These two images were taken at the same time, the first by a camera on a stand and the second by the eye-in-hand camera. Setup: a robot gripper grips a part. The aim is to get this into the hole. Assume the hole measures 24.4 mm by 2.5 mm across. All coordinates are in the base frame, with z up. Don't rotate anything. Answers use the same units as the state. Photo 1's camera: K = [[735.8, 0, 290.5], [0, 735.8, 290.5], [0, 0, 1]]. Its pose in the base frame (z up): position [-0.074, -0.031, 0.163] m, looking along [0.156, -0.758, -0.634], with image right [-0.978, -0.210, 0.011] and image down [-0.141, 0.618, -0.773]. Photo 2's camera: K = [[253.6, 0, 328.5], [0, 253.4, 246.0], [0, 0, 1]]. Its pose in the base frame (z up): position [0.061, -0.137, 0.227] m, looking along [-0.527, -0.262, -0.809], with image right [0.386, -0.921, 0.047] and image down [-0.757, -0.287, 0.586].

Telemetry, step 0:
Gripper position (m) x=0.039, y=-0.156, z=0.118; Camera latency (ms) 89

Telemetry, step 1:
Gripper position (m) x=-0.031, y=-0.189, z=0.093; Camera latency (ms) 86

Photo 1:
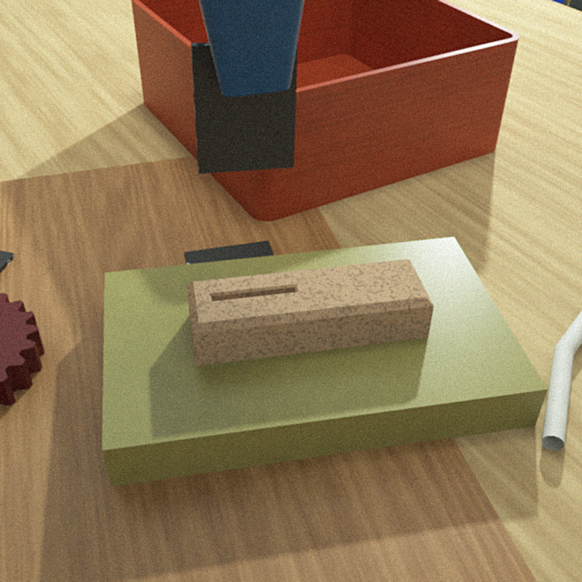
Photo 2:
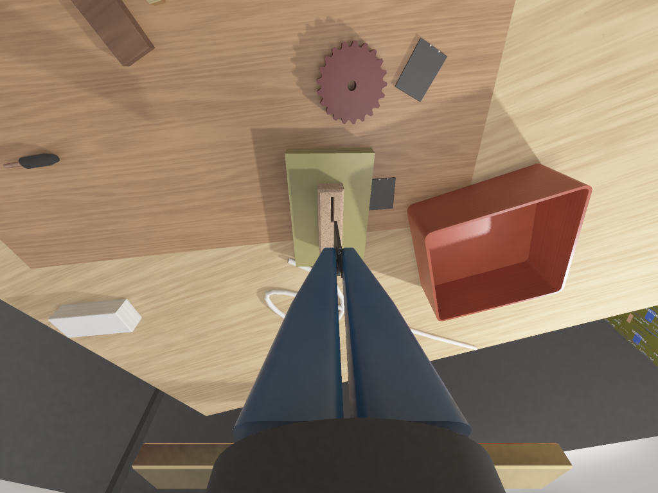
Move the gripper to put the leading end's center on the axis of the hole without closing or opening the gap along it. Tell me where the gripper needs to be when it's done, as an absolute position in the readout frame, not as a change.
x=-0.032, y=-0.190, z=0.093

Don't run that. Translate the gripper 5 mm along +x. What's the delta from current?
x=0.005, y=0.000, z=0.000
